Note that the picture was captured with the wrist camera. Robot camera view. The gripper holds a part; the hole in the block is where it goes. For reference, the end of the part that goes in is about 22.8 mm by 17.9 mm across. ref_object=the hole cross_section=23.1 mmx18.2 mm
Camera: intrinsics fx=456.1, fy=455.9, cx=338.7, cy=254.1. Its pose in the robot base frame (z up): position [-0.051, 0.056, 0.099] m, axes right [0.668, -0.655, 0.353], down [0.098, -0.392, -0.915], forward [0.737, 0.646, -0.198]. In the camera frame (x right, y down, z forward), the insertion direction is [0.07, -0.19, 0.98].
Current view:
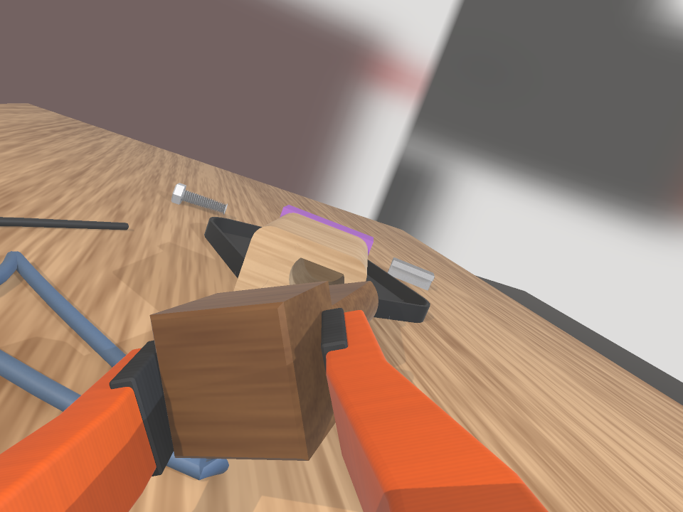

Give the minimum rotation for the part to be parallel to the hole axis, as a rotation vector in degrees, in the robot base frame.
[-1, 1, 15]

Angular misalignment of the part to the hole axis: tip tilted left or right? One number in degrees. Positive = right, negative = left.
15

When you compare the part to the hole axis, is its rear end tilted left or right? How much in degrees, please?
15 degrees left

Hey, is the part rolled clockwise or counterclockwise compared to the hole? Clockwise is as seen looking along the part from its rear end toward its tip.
Counterclockwise

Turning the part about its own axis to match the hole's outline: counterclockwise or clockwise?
Clockwise

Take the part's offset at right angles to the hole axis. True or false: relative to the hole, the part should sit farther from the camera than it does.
False

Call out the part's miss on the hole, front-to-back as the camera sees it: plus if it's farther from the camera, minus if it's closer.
+1 mm

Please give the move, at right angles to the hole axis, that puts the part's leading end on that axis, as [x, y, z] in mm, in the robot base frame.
[-10.0, 11.4, -0.3]

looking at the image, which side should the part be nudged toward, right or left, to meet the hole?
left

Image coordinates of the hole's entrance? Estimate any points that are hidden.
(316, 280)

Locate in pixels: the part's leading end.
(350, 299)

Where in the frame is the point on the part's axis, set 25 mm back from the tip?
(329, 313)

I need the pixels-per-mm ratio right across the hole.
2.4

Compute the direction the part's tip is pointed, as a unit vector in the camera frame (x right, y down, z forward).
[0.31, -0.10, 0.95]

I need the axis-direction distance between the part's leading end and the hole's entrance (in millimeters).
10

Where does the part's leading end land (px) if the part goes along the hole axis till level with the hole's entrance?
(351, 293)
